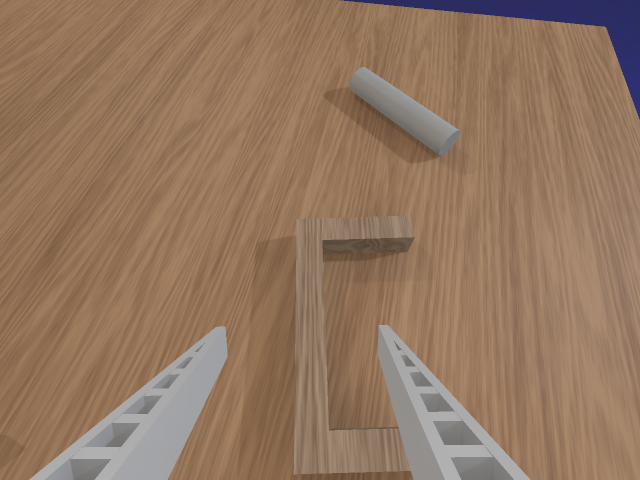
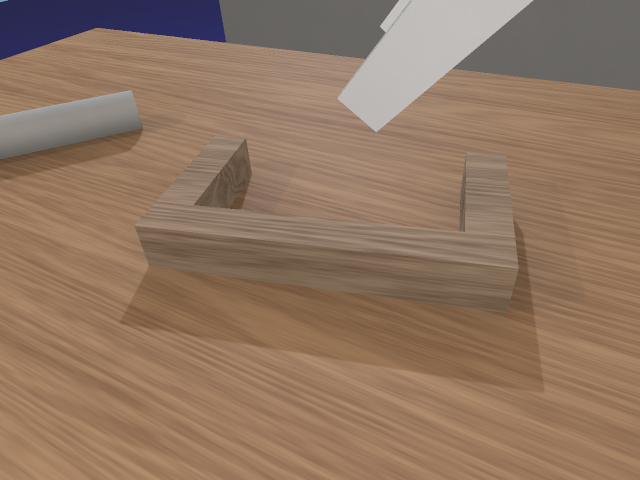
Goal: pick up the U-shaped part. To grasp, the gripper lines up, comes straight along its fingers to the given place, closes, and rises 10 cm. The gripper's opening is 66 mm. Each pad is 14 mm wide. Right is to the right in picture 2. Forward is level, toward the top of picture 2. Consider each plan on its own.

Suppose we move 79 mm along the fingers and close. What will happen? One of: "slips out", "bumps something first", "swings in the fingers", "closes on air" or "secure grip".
closes on air

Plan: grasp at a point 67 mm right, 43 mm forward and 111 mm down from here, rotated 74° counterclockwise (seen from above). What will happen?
A finger hits the table on the way in.

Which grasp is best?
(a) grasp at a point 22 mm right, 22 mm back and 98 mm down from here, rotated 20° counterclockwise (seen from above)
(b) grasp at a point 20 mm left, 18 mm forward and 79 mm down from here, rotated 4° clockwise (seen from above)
(b)
